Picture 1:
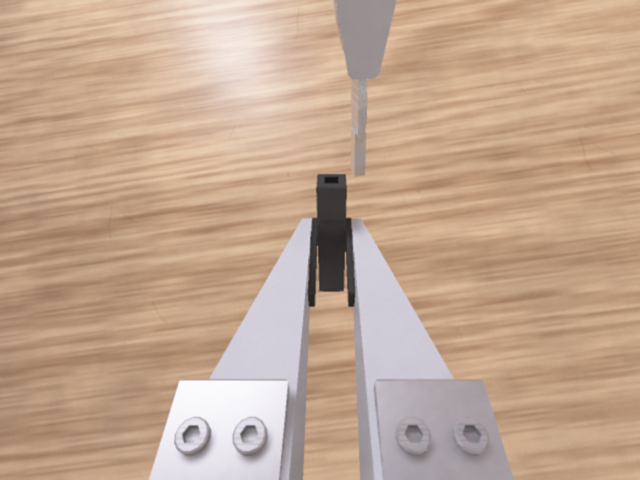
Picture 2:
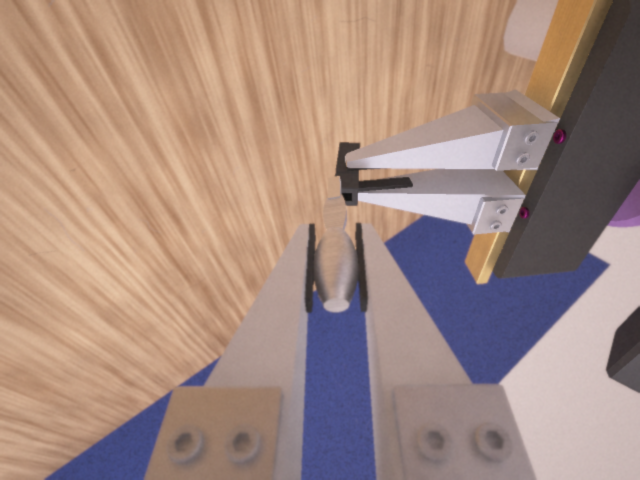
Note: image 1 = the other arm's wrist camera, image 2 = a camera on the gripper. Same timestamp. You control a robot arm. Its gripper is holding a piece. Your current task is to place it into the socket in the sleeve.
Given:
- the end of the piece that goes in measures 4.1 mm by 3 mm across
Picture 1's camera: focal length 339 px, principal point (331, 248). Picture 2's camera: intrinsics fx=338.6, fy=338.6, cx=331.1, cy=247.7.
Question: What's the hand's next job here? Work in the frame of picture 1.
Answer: Swing the piece's tail end 5 deg to the far side, pivoting on its tip. Twist it 11 deg clockwise, as seen from its tail end. Move the piece 7.3 mm left and 4.2 mm to the near side. Then slide it straight in.

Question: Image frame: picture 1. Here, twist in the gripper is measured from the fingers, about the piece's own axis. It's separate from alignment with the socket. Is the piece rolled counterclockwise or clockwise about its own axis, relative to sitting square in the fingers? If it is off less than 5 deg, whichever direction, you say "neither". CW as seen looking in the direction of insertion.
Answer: counterclockwise
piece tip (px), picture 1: (357, 172)
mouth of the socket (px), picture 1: (331, 179)
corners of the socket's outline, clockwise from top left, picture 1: (325, 176), (338, 176), (338, 183), (324, 183)
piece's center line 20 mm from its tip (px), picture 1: (358, 98)
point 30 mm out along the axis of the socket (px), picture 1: (331, 53)
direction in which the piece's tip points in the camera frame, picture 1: [0.04, 0.77, 0.63]
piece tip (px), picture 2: (334, 180)
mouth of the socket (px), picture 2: (345, 197)
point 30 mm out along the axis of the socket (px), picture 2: (340, 253)
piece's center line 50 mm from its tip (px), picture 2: (336, 293)
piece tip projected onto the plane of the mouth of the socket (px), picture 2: (334, 179)
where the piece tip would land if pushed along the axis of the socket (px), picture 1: (357, 174)
